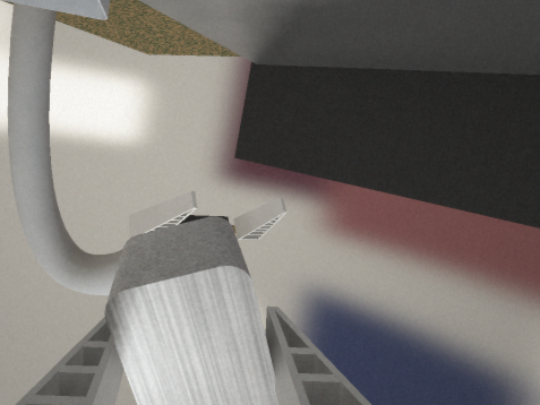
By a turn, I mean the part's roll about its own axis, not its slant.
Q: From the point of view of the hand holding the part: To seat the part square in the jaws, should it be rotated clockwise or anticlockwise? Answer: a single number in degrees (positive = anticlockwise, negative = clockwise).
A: -14
